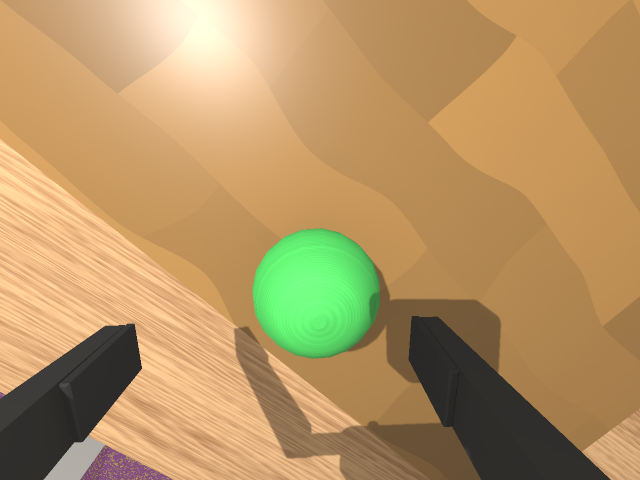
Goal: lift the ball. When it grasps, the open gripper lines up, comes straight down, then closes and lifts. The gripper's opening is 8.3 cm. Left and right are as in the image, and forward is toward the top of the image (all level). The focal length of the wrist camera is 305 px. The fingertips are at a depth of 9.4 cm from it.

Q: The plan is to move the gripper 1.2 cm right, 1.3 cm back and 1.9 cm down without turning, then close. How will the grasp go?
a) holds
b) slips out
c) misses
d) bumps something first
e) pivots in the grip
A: b
